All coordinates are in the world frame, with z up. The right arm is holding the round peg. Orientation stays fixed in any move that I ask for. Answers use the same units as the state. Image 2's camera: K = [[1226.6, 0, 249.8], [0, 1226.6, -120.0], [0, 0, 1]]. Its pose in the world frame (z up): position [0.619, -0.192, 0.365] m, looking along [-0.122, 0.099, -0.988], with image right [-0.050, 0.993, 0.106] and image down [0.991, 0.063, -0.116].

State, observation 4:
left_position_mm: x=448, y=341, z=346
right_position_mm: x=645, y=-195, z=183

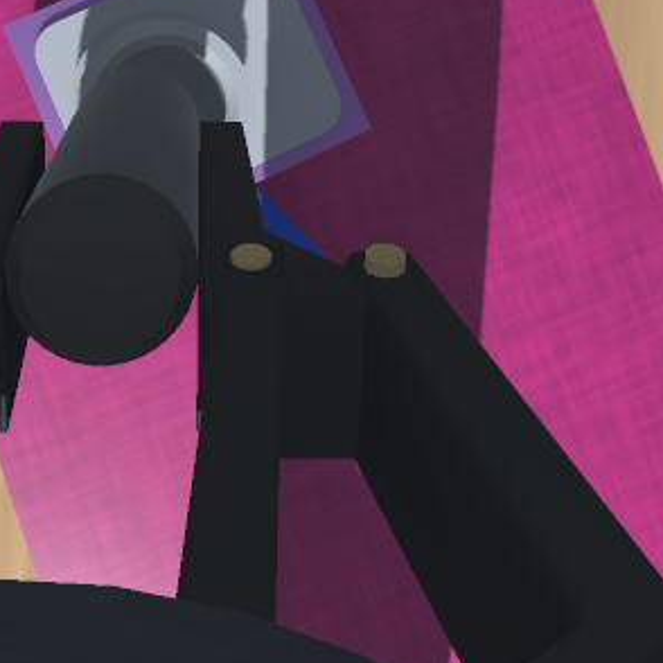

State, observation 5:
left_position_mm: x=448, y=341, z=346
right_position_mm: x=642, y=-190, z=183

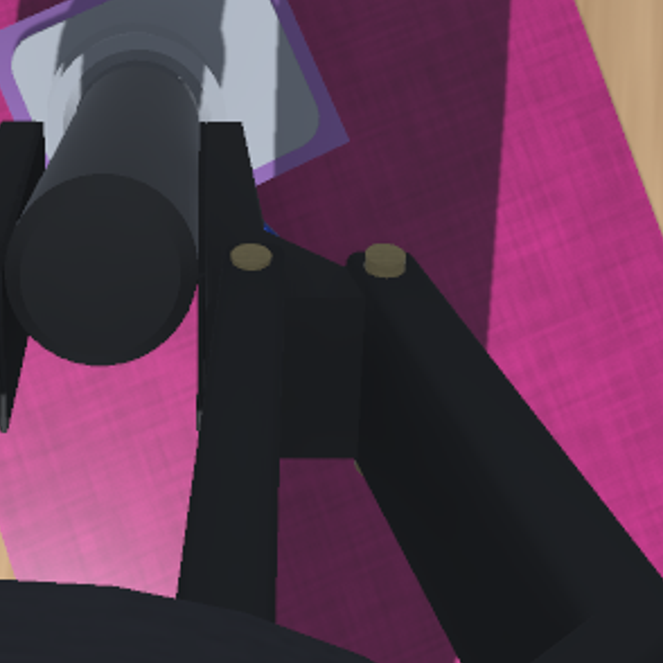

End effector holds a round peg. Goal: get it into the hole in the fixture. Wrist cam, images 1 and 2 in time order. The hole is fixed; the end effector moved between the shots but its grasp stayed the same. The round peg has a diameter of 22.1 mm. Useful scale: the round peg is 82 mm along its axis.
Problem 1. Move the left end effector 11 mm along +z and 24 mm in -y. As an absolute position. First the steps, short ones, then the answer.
Now at x=448, y=341, z=346
Move by x=0, y=-24, z=11
x: 448 + 0 = 448
y: 341 - 24 = 317
z: 346 + 11 = 357
Answer: x=448, y=317, z=357

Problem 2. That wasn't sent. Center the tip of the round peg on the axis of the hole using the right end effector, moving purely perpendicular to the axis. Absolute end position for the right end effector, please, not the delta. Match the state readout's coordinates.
x=642, y=-190, z=183
